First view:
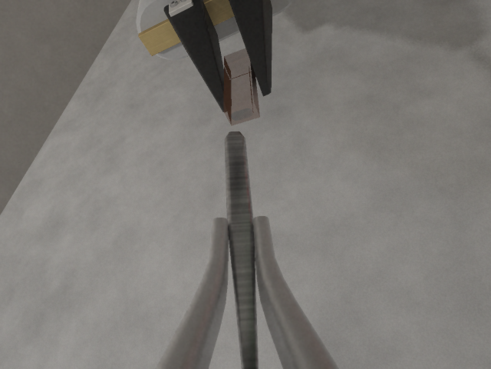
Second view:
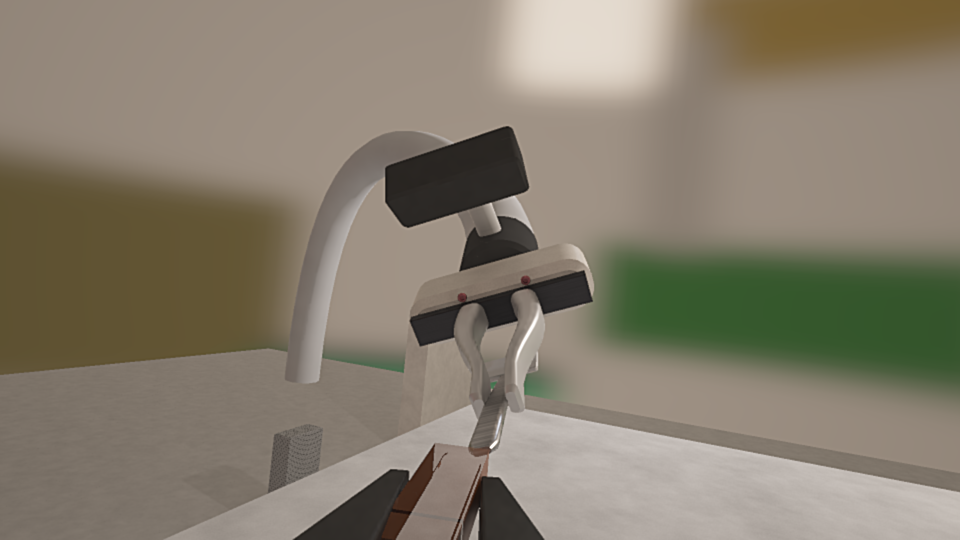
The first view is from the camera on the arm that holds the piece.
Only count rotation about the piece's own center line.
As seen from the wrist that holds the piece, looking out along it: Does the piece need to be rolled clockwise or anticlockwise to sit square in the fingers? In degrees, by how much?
0 deg

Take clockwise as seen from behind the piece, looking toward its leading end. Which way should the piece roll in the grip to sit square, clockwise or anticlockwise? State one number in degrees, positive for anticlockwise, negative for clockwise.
0
